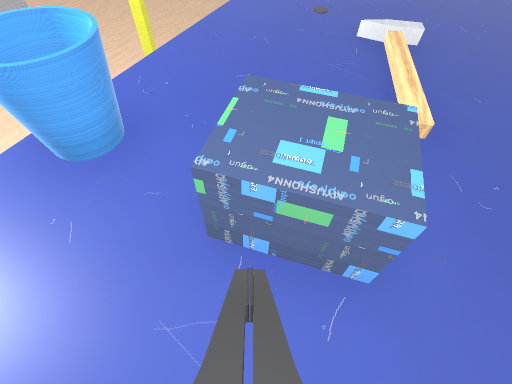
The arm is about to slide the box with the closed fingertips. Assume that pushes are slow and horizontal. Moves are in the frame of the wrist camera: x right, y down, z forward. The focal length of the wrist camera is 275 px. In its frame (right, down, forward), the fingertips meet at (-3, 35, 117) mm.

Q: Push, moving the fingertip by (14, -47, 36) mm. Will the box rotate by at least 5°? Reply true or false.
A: true

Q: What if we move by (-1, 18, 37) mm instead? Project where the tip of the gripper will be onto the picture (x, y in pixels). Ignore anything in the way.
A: (250, 286)

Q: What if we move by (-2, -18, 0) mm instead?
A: (244, 233)
